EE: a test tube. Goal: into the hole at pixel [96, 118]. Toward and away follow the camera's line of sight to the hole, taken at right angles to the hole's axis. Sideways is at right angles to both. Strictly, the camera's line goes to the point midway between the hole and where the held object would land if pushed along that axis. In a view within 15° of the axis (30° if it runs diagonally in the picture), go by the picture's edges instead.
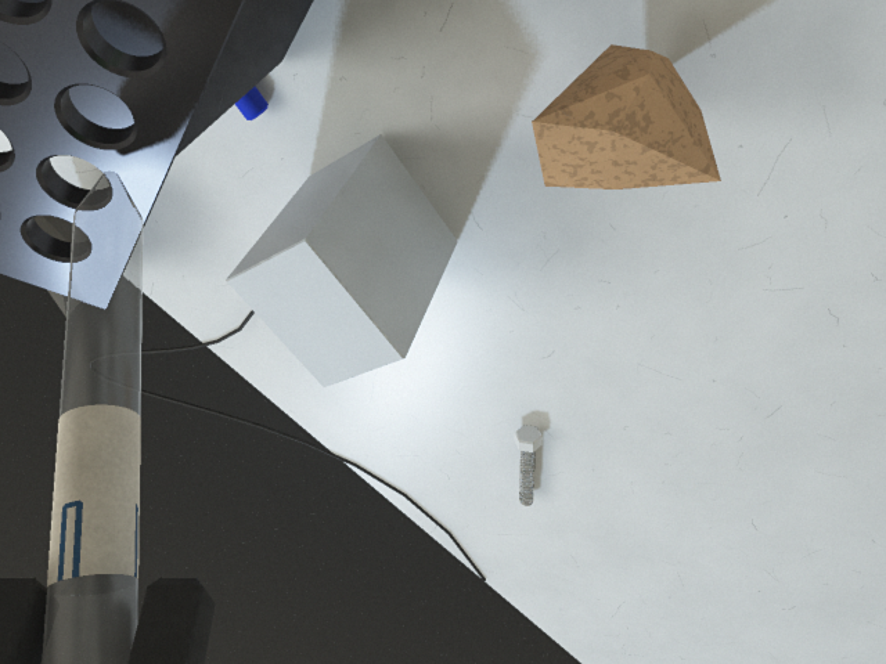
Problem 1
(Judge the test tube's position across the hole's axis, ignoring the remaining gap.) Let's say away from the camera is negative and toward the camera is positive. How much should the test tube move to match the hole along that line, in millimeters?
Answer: +9.0 mm
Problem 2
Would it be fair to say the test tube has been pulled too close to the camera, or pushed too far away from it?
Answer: pushed
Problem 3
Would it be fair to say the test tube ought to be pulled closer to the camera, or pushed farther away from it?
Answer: pulled
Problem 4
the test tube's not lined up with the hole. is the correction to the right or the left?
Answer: to the left
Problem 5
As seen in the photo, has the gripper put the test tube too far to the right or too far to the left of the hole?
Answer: It has put it too far to the right.
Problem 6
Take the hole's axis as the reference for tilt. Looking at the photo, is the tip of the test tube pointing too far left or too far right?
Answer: It's pointing too far left.
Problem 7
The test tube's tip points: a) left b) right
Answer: a
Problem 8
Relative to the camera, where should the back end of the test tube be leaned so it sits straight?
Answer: Toward the camera
